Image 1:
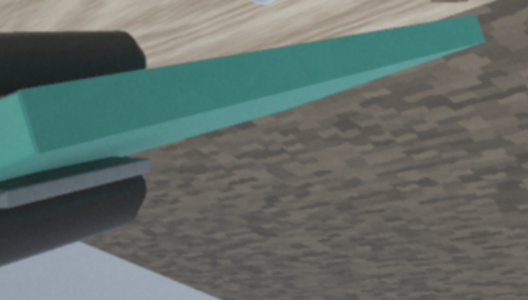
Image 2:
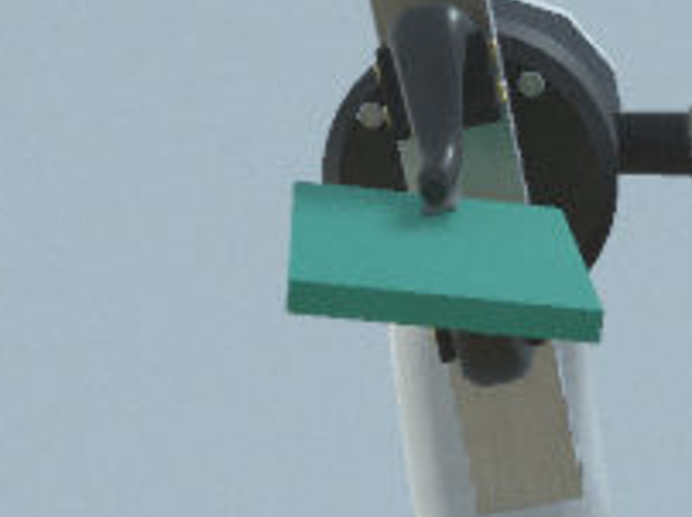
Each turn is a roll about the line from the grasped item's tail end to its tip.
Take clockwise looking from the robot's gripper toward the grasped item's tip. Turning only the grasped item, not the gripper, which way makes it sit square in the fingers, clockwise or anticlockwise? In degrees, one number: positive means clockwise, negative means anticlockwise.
18
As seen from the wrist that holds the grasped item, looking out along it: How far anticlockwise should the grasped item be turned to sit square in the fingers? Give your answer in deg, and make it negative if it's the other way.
-18
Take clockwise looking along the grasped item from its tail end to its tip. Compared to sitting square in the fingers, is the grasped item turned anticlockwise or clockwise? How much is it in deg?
18 degrees anticlockwise
